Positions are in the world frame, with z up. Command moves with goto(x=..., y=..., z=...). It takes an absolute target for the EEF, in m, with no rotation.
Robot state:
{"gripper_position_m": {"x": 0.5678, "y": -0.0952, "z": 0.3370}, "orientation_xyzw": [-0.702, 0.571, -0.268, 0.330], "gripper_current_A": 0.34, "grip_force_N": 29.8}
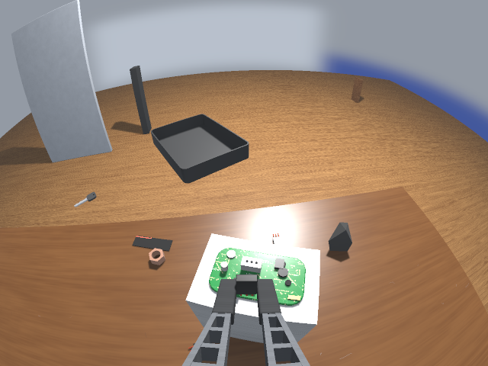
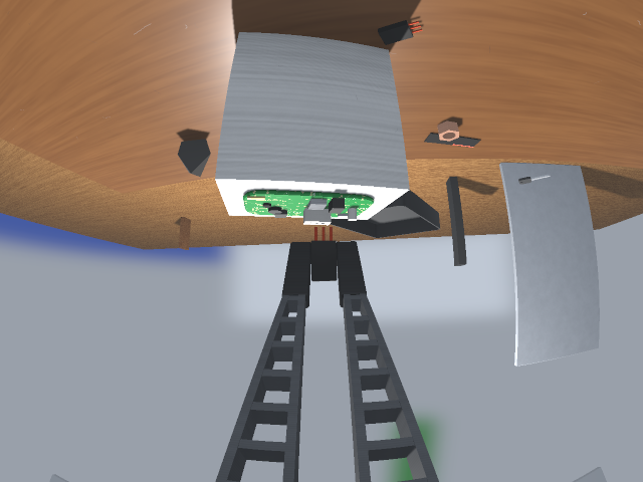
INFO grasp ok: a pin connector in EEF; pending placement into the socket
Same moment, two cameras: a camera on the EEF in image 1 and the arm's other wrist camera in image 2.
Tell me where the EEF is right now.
{"x": 0.5678, "y": -0.0952, "z": 0.3370}

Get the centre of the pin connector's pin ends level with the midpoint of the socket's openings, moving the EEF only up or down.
goto(x=0.5678, y=-0.0952, z=0.3279)

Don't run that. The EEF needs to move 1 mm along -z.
goto(x=0.5678, y=-0.0952, z=0.3360)
